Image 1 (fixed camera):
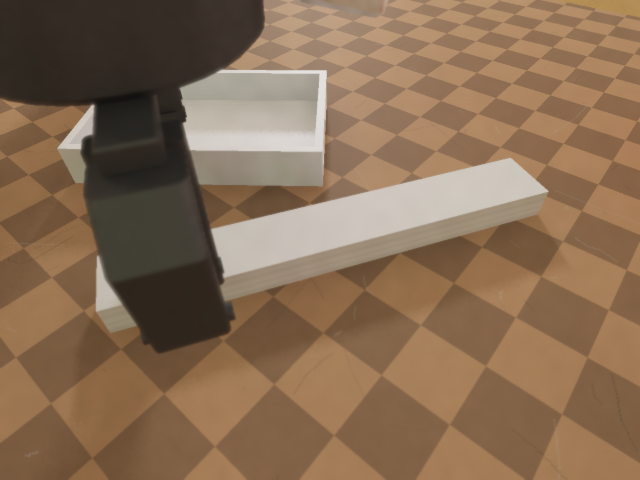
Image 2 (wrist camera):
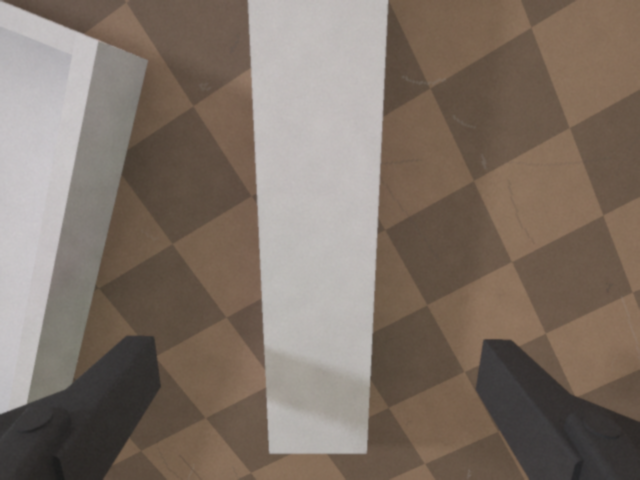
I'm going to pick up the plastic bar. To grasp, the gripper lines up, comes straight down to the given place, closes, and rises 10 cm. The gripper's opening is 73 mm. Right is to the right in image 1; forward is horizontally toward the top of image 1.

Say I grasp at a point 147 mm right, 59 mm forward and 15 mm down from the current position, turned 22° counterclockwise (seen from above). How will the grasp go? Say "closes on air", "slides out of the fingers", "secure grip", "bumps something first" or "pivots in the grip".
slides out of the fingers
